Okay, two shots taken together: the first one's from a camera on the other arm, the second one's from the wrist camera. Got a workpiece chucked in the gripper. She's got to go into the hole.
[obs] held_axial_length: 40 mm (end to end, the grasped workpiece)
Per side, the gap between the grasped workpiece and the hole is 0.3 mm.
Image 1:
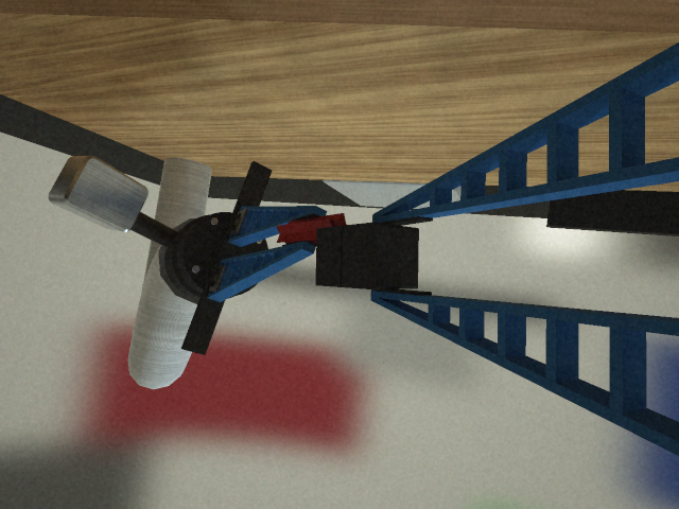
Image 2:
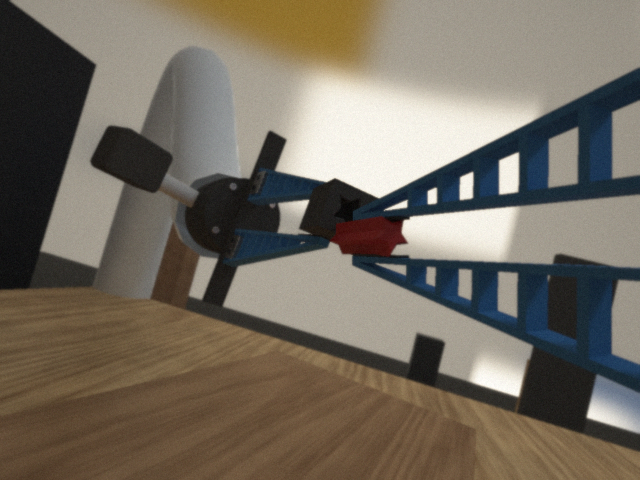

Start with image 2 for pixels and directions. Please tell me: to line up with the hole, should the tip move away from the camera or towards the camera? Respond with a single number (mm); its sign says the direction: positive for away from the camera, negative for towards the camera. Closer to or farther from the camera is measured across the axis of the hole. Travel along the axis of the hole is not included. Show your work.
Image 2: tip at [342, 238], hole at [349, 211]
Image 1: tip at [341, 228], hole at [339, 258]
Let g be the gap along the axis, d the offset away from image 2's camera, and s the offset downward in image 2
s ≈ 10.0 mm
In image 2 it looks -5.0 mm out along the axis: 0.4 g + 0.92 d - 0.07 s = -5.0
In image 1 it looks -1.0 mm out along the axis: 0.63 g - 0.66 d - 0.42 s = -1.0
Solving: g = 0.1 mm, d = -4.7 mm
Answer: 4.7

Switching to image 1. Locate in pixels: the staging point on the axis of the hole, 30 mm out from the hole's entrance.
[295, 258]

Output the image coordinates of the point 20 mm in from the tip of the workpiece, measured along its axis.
[310, 231]

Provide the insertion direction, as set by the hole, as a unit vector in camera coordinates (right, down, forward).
[0.63, -0.02, -0.78]

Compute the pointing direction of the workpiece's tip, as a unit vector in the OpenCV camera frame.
[0.63, -0.02, -0.78]

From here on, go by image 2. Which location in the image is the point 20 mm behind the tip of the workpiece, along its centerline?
[364, 236]

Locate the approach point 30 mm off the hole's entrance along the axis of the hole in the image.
[385, 203]

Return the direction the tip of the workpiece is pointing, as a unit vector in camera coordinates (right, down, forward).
[-0.31, 0.02, 0.95]

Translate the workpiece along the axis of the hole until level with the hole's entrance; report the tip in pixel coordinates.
[342, 238]

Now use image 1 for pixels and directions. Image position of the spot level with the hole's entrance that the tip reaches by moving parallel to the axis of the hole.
[341, 228]
